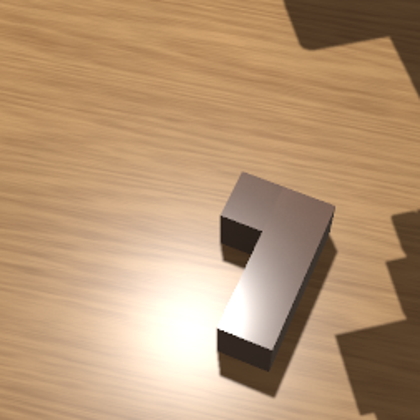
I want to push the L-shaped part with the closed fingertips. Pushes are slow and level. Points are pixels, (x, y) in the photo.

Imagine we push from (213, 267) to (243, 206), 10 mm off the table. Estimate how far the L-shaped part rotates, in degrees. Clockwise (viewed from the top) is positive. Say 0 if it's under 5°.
35
